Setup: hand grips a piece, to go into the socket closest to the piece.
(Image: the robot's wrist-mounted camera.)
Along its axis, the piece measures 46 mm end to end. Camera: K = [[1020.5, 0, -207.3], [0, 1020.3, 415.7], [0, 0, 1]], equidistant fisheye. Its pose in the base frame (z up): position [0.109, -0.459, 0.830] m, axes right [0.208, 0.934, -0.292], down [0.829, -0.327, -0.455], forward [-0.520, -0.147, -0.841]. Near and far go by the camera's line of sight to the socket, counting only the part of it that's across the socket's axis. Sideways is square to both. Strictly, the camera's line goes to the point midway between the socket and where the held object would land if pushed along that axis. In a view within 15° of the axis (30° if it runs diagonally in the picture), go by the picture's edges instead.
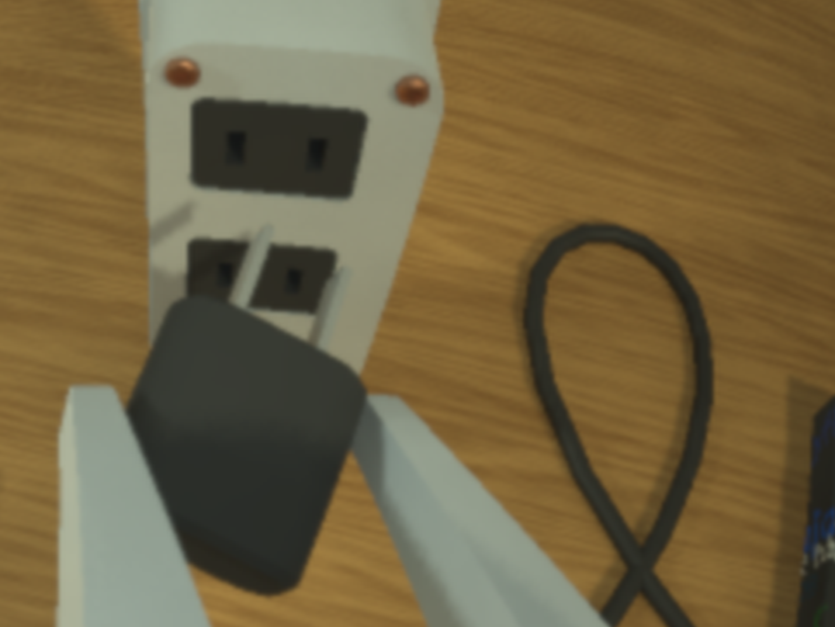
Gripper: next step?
Swing the piece's rear end 17.0° right and 4.3° towards the camera, pivoting on its tip. Roll it 16.5° counterclockwise, as seen from its rear end. Shift the piece 3.7 mm left. Then slide it straight in.

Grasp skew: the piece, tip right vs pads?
yes

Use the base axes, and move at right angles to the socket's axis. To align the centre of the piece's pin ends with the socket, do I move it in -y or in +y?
-y

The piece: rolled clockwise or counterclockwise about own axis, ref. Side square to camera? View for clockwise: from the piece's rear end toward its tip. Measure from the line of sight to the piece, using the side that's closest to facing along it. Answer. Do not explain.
clockwise

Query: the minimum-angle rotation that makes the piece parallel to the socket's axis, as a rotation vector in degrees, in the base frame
[-3, -5, 16]

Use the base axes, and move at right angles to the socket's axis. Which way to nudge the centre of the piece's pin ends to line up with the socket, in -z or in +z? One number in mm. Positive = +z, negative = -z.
0.1

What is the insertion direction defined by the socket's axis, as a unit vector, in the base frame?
[-0.89, 0.47, 0.00]

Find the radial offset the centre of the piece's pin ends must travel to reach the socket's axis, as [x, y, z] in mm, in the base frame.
[-1.7, -3.3, 0.1]

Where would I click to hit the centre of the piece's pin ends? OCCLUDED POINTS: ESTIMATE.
(302, 253)

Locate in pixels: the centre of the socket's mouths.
(275, 151)

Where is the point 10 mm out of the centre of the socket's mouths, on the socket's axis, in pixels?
(277, 202)

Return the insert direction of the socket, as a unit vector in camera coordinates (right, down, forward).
[0.25, -0.89, 0.39]

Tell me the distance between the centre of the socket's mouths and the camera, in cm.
16.2 cm

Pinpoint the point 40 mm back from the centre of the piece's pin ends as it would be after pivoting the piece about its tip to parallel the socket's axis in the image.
(295, 518)

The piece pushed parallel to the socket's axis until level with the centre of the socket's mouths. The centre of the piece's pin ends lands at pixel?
(299, 154)
